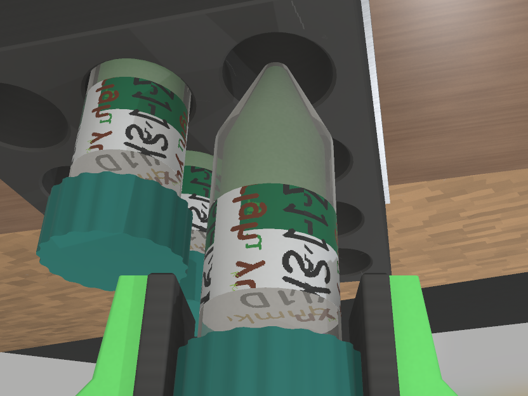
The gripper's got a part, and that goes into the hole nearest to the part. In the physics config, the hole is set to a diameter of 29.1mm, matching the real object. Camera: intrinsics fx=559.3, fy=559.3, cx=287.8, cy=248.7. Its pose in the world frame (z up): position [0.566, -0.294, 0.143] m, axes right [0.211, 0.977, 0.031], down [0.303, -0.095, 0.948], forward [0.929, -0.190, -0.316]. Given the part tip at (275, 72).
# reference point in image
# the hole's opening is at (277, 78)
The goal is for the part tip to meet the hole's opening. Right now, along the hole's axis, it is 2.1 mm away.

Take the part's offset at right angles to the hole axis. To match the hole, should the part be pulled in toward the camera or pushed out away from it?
Pushed out
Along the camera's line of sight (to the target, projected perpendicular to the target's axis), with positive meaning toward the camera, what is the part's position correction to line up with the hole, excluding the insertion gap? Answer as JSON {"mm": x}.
{"mm": -4.3}
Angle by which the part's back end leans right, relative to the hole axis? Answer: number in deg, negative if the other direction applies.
0
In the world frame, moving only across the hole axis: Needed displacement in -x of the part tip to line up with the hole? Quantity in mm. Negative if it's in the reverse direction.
-4.2
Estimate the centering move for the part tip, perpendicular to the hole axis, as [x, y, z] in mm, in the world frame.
[4.2, -0.6, 0.6]
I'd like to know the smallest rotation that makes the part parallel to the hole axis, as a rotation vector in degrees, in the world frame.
[0, 3, 0]
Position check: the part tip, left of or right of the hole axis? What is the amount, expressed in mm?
0.5 mm left
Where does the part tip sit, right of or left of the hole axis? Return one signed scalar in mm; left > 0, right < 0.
0.5
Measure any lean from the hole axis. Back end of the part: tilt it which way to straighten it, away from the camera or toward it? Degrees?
Away from the camera, 3°
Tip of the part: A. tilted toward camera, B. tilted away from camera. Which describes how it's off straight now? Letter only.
B
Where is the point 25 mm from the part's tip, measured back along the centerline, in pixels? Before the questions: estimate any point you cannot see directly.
(274, 150)
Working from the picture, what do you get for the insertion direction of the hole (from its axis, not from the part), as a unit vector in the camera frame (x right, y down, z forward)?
[0.00, -0.89, 0.45]
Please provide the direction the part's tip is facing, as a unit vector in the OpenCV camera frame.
[0.01, -0.87, 0.49]
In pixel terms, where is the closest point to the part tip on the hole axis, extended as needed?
(277, 84)
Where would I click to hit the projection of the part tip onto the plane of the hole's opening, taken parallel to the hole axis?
(276, 66)
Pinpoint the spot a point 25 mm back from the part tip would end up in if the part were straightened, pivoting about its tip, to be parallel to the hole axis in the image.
(274, 153)
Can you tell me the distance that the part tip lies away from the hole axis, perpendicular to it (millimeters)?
4.3
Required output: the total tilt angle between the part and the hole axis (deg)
3
